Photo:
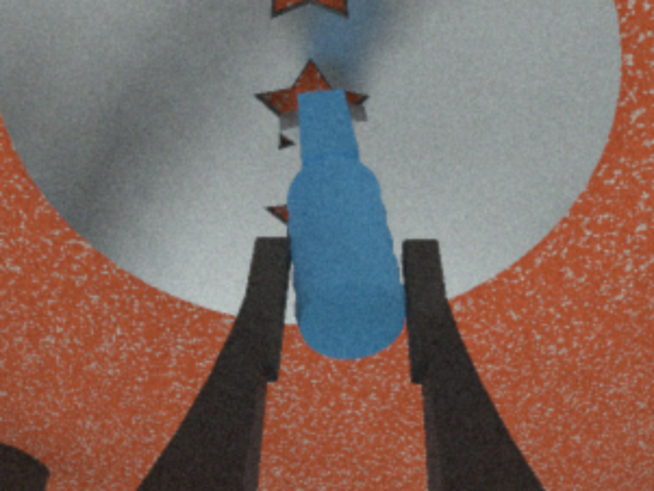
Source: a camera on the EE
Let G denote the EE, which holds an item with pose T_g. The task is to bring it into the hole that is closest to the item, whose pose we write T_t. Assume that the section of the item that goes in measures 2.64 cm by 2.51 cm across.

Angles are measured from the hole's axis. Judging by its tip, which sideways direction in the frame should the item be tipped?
Right
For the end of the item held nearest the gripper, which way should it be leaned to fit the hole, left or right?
left
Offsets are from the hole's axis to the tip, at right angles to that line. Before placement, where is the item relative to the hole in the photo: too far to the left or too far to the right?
It's too far to the right.
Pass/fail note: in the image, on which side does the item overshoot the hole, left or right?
Right
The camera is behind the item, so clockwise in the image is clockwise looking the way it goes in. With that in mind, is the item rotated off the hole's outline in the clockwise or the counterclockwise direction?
It's rotated off in the counterclockwise direction.
